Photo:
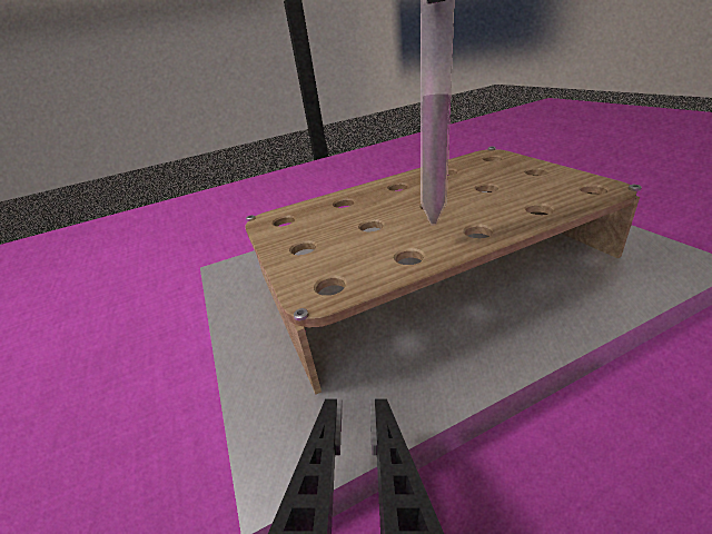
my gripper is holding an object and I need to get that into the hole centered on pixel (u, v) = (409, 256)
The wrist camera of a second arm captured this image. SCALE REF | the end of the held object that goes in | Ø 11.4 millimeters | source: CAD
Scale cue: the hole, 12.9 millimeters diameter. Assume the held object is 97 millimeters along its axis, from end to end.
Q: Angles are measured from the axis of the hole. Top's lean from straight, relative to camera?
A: 3° away from the camera.
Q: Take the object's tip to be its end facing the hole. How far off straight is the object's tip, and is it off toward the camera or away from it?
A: 3°, toward the camera
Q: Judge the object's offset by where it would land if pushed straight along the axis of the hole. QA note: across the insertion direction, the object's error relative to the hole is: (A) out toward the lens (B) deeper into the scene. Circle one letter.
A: B
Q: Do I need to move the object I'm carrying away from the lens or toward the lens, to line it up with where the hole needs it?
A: I need to move it toward the lens.
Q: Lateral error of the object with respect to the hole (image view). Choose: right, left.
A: Right
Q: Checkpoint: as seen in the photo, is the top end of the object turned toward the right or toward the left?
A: right
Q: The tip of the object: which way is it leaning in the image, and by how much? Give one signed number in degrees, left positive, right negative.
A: 2°
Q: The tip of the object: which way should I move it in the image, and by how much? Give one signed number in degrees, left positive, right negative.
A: -2°
